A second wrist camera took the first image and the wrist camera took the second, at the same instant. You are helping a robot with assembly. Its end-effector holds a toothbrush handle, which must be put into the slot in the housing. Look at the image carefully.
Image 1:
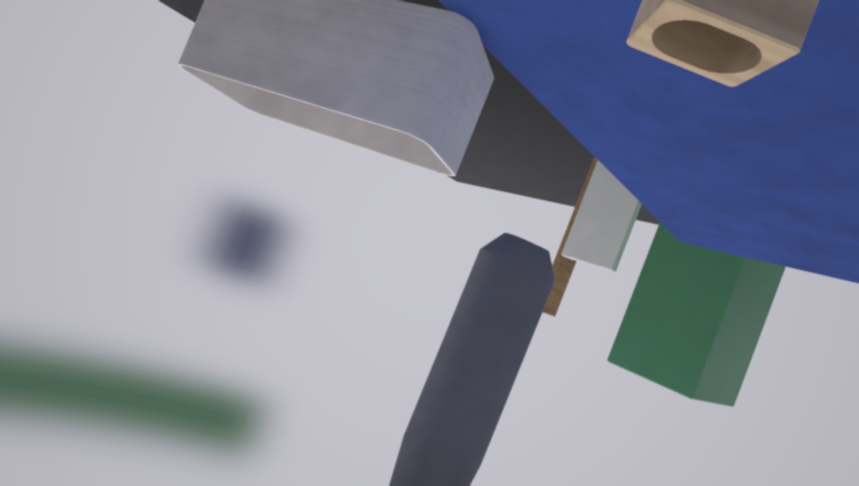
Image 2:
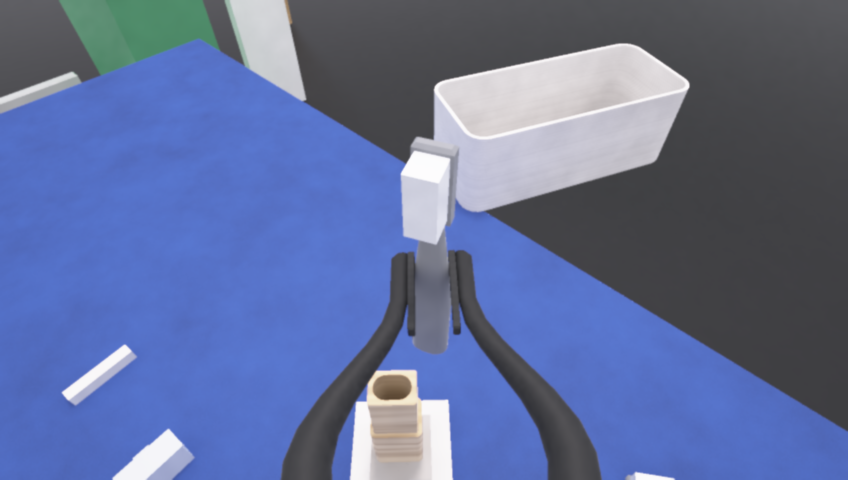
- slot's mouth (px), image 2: x=392, y=387
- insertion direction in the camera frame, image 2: [0.01, 0.67, 0.75]
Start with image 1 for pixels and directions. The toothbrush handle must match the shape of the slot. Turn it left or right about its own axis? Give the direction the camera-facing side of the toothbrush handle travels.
left
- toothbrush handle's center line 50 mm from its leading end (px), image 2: x=431, y=268
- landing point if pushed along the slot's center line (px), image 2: x=429, y=394
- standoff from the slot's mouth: 43.6 mm
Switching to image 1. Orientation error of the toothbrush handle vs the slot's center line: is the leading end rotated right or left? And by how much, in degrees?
right, 1°
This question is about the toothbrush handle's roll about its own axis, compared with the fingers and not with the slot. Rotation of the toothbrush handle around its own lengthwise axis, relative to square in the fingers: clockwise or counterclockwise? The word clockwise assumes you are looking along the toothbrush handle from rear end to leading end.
clockwise
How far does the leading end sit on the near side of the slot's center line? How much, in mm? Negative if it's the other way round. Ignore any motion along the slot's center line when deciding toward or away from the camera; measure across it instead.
9.0
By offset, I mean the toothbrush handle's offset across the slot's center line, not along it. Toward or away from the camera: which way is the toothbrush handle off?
Toward the camera
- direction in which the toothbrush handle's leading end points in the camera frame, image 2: [0.00, 0.66, 0.75]
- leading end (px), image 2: x=429, y=347
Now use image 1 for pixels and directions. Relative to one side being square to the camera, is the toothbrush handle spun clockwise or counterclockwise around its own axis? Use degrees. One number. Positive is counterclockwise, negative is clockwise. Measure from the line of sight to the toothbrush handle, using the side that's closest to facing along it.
-32
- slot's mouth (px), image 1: x=704, y=48
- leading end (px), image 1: x=526, y=242
